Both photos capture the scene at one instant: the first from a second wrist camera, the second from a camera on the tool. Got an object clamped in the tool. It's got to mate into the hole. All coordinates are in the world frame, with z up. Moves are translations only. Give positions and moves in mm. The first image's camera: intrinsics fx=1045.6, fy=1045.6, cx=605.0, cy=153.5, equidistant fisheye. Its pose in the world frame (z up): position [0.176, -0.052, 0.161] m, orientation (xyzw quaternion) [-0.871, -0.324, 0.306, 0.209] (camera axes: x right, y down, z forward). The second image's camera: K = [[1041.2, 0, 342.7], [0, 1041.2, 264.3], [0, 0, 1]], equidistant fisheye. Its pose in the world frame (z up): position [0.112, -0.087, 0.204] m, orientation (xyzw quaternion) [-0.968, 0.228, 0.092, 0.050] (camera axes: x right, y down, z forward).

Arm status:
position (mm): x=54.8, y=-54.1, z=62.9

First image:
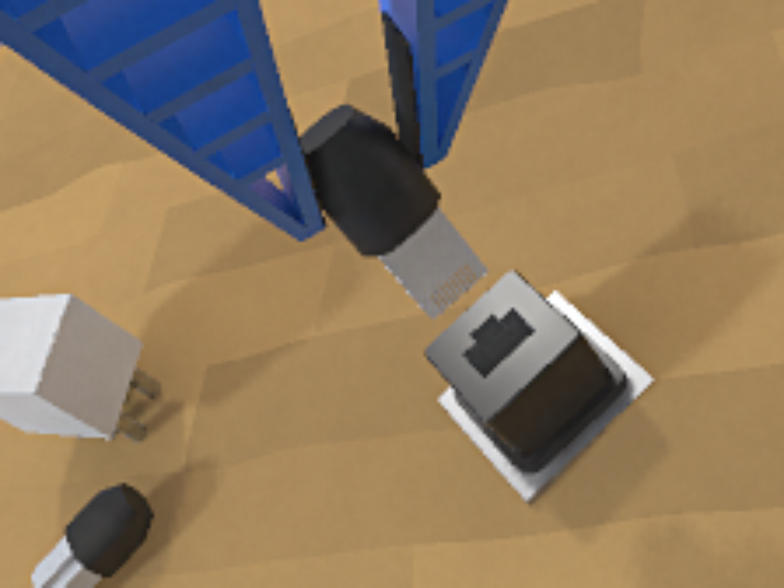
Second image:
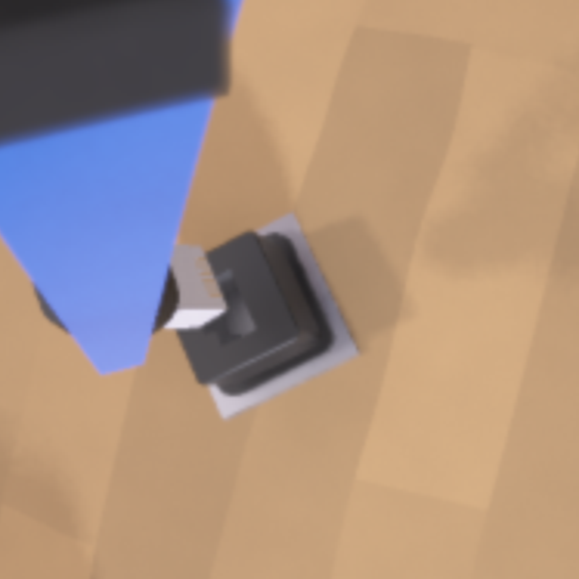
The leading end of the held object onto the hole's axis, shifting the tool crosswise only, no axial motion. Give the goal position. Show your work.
Now at x=54.8, y=-54.1, z=62.9
Move by x=-3.7, y=-0.1, z=0.0
x: 54.8 - 3.7 = 51.1
y: -54.1 - 0.1 = -54.2
z: 62.9 + 0.0 = 62.9
So: x=51.1, y=-54.2, z=62.9
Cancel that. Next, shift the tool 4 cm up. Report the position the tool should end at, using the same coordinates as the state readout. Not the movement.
x=54.8, y=-54.1, z=102.9
